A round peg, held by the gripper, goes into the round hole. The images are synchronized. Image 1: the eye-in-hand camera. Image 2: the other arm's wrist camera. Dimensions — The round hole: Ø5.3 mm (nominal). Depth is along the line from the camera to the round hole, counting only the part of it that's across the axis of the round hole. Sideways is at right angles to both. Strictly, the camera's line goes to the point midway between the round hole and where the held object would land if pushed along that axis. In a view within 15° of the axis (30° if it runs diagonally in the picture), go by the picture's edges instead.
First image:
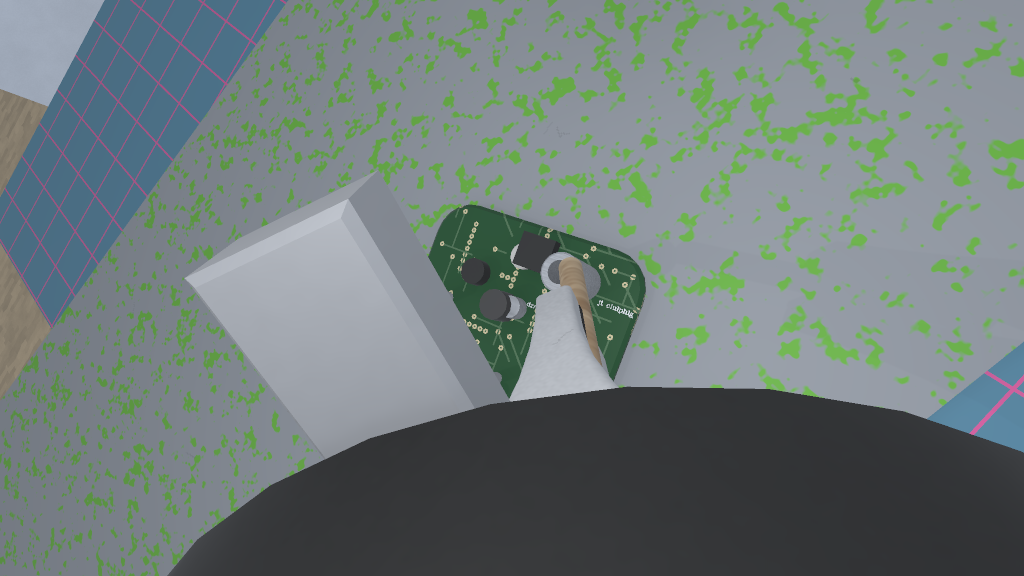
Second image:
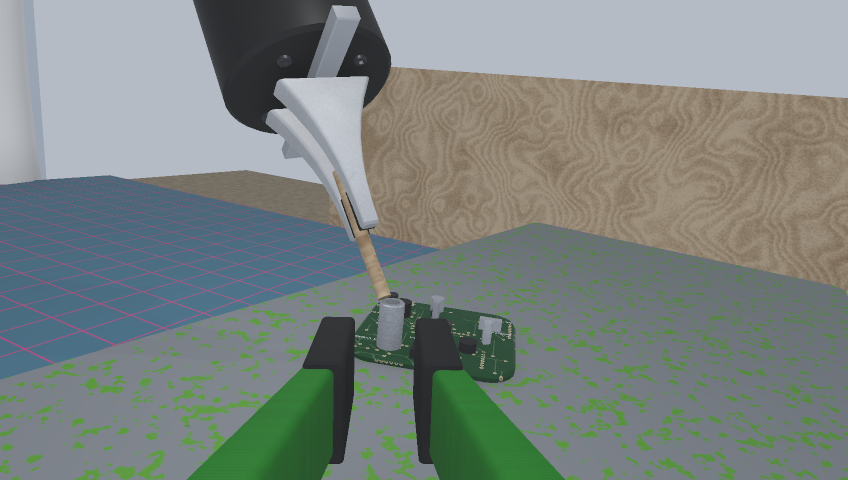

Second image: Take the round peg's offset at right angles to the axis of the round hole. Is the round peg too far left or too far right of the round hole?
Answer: left
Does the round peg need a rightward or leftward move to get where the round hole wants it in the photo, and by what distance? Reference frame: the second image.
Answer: Rightward, 3 mm
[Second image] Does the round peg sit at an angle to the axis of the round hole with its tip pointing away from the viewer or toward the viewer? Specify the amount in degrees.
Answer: Toward, 32°
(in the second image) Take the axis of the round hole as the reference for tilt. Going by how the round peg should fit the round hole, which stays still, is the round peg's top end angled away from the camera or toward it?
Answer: The top end is angled 32 degrees away from the camera.
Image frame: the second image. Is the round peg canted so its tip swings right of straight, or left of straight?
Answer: Right
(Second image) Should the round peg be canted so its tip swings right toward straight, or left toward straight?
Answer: Left
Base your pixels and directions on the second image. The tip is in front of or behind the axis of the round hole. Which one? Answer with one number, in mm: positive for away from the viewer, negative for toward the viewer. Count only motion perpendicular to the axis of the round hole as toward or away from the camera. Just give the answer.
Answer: -1
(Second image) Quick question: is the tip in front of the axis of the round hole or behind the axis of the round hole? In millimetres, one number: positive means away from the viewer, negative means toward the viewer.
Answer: -1
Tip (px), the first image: [570, 267]
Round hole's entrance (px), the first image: [559, 271]
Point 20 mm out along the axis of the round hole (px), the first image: [522, 254]
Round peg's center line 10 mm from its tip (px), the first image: [573, 287]
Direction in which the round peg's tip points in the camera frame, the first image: [0.04, -0.43, 0.90]
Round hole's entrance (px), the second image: [392, 301]
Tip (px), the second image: [384, 297]
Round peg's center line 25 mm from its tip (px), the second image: [361, 234]
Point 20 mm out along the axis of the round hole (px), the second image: [397, 247]
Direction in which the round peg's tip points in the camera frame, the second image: [0.35, 0.90, -0.26]
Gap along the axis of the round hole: 2 mm
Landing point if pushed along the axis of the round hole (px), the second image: [384, 302]
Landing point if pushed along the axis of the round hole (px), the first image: [572, 269]
